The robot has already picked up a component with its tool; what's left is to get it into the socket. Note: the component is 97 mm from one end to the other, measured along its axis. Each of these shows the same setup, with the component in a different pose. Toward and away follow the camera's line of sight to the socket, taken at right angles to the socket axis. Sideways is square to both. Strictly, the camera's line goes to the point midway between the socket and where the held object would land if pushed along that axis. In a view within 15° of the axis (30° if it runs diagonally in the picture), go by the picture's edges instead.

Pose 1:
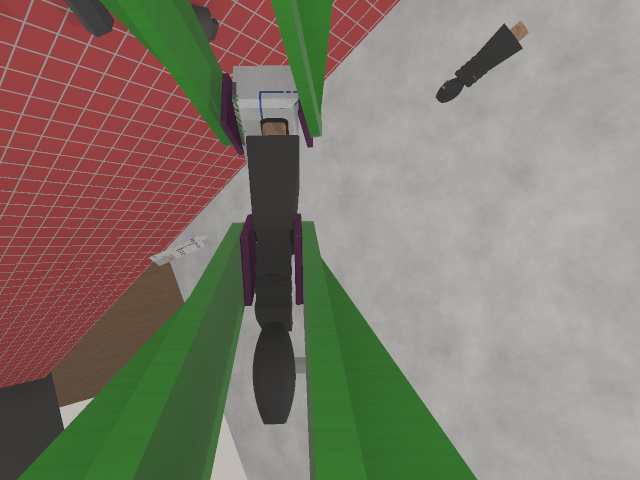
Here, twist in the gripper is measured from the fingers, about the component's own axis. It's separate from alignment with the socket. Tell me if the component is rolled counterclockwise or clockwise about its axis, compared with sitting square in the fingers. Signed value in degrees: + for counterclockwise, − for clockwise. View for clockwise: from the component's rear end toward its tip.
0
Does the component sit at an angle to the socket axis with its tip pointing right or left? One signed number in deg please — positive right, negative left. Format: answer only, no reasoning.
0
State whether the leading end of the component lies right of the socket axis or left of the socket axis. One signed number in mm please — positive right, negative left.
0
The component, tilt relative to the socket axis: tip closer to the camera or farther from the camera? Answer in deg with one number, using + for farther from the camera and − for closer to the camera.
0
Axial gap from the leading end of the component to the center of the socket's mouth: 1 mm

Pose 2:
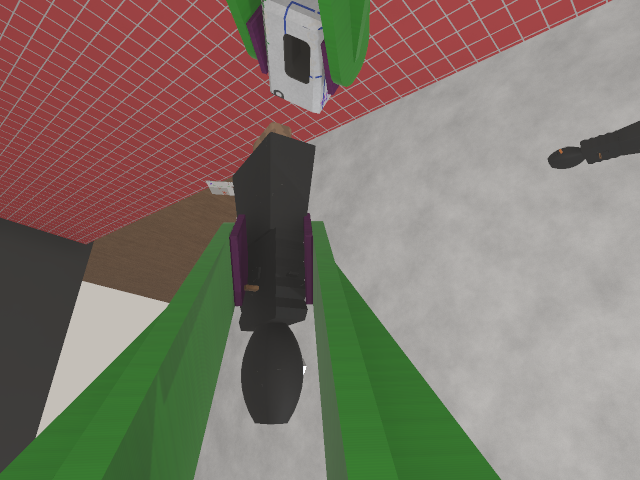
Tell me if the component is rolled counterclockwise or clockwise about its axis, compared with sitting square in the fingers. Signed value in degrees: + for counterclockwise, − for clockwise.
-30
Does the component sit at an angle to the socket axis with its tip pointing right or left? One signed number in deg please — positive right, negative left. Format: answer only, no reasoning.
-27
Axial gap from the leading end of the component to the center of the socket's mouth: 18 mm

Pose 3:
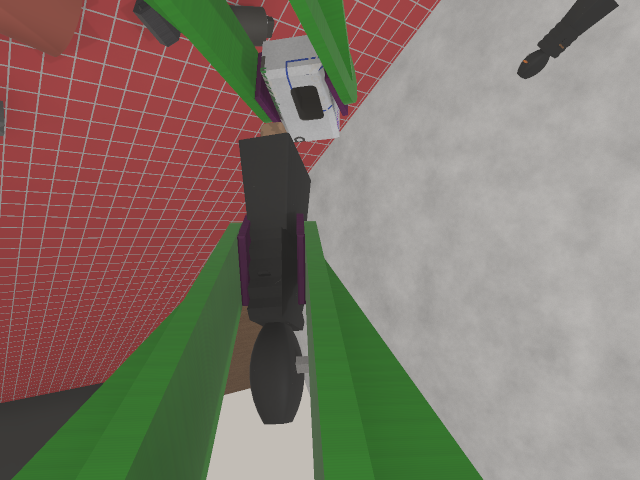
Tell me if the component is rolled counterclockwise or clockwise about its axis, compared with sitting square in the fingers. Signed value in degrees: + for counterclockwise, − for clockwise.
14
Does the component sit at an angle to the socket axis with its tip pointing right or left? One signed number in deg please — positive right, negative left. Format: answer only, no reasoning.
-3
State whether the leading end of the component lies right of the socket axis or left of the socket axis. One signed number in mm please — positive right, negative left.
-11
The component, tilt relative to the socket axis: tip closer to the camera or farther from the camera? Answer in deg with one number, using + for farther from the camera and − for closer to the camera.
-1
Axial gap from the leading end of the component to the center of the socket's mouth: 15 mm

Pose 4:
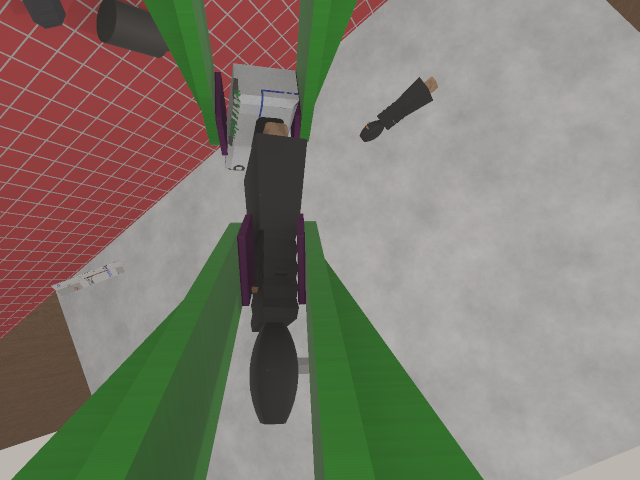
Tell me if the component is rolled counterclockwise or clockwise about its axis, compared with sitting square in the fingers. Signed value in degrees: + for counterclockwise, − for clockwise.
-13
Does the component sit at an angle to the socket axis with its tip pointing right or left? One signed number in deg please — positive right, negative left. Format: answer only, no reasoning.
4
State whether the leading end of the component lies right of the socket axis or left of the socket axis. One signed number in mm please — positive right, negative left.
2
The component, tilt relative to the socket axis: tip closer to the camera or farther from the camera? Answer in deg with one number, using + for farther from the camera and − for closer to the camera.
-5
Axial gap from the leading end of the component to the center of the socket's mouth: 2 mm

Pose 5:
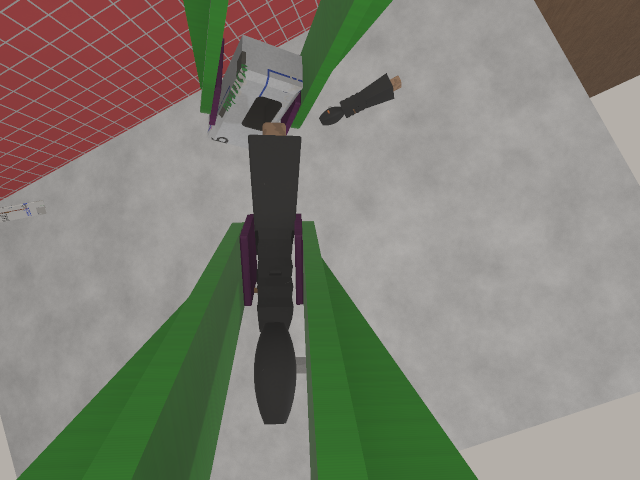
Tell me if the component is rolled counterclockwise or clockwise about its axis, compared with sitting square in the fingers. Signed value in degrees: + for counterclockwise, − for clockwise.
-4
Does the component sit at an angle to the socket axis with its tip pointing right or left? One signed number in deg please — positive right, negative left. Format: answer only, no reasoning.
0
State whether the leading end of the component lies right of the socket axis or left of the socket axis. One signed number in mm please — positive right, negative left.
5
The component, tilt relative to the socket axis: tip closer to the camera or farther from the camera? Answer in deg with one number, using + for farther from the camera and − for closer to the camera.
0
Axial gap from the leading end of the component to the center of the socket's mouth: 7 mm

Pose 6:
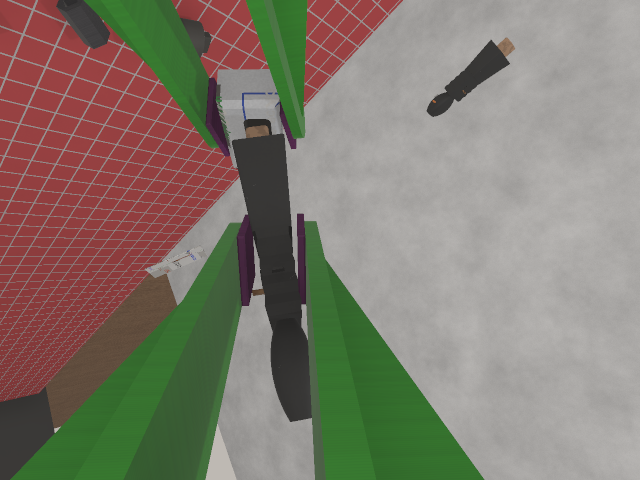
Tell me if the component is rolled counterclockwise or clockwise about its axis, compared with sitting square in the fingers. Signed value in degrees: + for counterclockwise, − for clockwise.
0
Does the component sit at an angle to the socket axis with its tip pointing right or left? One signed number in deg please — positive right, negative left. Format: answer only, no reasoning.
-8
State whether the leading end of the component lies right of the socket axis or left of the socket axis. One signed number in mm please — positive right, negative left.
0
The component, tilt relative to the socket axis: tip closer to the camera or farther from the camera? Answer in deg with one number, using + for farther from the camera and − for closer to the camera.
1
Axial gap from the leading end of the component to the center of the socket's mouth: 5 mm

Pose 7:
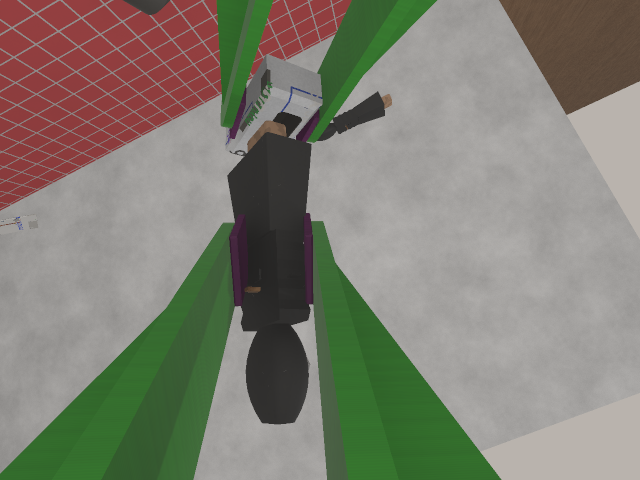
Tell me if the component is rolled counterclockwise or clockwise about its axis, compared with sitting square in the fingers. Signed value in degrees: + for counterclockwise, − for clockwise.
-31
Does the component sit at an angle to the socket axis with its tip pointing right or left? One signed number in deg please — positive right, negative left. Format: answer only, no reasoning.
-1
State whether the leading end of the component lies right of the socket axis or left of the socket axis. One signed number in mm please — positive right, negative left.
-6
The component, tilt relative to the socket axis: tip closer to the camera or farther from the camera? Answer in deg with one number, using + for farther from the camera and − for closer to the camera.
-4
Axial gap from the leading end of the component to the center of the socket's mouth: 7 mm

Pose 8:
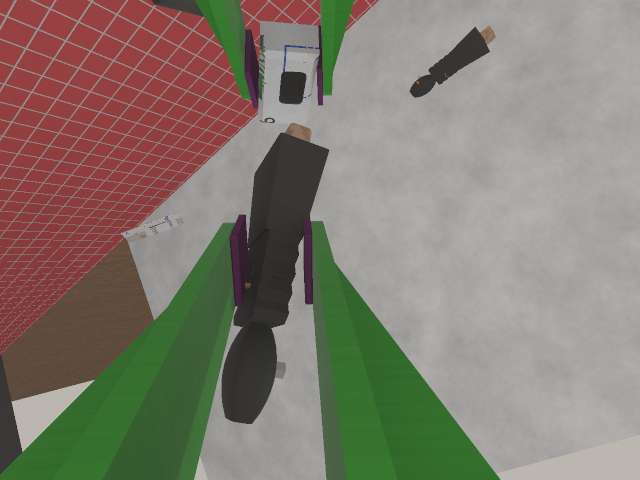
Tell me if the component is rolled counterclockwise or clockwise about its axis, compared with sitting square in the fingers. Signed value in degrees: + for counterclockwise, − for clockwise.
-21
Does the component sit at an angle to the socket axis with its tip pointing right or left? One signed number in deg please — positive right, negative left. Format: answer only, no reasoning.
10
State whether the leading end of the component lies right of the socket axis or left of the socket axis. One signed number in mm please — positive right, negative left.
0
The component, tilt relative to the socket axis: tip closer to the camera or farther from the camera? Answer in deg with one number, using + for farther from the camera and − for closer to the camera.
-1
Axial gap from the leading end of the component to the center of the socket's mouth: 28 mm
